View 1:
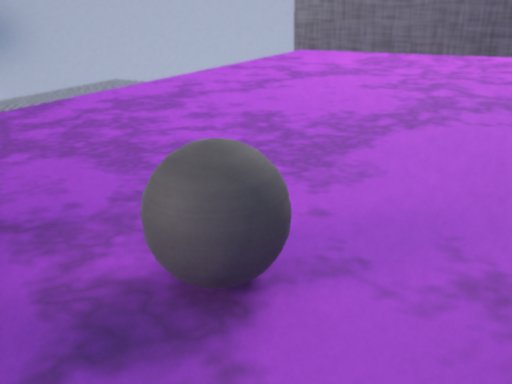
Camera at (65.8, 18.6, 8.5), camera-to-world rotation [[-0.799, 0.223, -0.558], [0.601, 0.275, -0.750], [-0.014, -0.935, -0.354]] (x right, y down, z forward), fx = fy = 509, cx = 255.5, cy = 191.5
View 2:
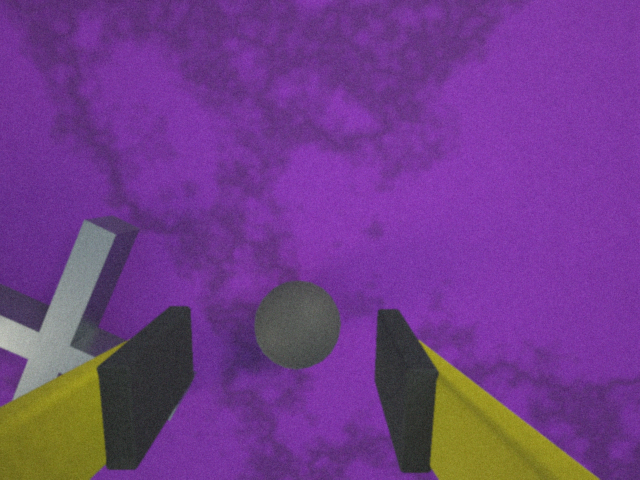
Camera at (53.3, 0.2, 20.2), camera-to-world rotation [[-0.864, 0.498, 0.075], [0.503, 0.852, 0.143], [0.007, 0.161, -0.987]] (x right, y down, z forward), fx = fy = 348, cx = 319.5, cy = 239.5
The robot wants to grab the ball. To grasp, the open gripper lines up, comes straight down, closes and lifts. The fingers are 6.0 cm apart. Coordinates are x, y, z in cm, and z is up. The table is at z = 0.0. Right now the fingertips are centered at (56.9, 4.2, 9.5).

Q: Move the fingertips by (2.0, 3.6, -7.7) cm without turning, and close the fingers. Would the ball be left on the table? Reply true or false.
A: false
